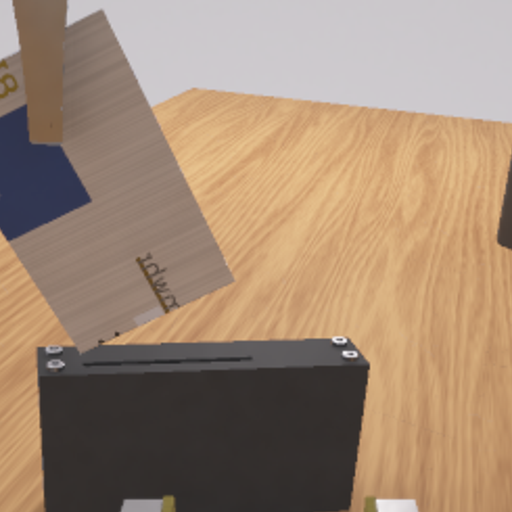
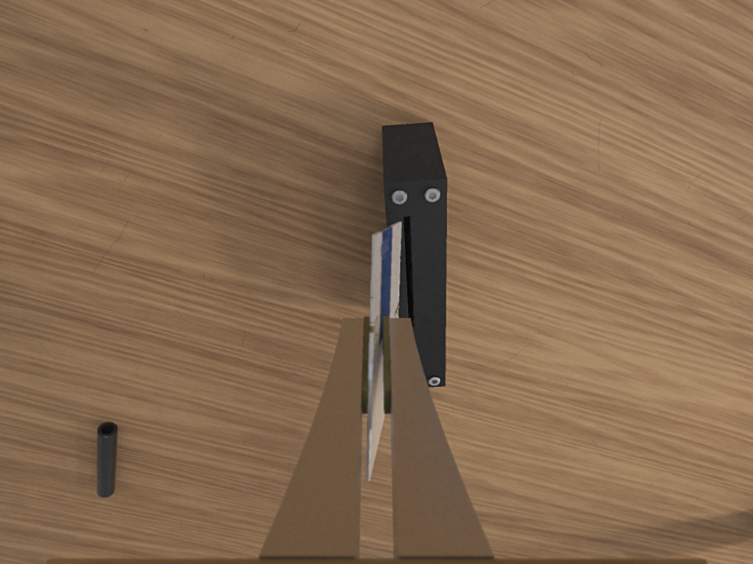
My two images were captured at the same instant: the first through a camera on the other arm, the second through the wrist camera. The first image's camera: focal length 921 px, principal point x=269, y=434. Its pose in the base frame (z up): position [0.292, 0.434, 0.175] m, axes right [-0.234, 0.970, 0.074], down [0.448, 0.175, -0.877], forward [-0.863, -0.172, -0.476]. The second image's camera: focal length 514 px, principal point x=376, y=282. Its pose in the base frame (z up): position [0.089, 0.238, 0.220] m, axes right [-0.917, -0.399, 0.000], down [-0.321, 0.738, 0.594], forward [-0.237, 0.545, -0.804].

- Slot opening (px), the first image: x=169, y=361
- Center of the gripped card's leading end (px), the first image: x=157, y=317
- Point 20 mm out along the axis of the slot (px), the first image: x=171, y=303
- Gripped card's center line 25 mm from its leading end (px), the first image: x=120, y=251
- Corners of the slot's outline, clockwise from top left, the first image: x=83, y=362, x=251, y=357, x=252, y=360, x=84, y=365
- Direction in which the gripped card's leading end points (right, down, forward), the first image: [0.37, 0.71, 0.60]
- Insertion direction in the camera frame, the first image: [-0.07, 0.88, 0.48]
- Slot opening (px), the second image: x=409, y=276
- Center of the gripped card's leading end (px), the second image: x=397, y=293
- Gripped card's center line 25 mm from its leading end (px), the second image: x=392, y=306
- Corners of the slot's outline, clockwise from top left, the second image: x=403, y=217, x=409, y=216, x=414, y=327, x=408, y=327
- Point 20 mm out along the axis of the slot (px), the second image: x=411, y=307
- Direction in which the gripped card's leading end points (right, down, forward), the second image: [0.11, -0.15, 0.98]
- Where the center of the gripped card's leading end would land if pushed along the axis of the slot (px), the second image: x=396, y=267
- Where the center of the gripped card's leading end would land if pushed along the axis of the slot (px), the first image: x=156, y=368

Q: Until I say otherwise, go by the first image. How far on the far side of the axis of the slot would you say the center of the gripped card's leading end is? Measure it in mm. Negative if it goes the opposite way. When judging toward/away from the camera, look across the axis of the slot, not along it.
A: -6

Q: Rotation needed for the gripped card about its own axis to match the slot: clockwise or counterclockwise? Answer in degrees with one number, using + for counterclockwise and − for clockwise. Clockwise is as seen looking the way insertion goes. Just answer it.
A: 4

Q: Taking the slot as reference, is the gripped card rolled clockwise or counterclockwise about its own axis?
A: Clockwise

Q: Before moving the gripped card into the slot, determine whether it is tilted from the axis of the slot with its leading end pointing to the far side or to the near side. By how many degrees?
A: 9° to the far side

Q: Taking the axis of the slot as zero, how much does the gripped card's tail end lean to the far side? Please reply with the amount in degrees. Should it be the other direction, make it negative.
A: -9

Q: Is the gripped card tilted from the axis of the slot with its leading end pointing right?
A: Yes

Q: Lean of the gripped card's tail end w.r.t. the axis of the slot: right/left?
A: Left

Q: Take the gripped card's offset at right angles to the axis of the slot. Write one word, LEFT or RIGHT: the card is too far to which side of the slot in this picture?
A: LEFT

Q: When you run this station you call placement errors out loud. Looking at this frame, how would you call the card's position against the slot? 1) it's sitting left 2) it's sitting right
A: 1

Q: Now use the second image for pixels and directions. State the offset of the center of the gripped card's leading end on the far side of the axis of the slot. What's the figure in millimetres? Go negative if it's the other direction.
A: -5
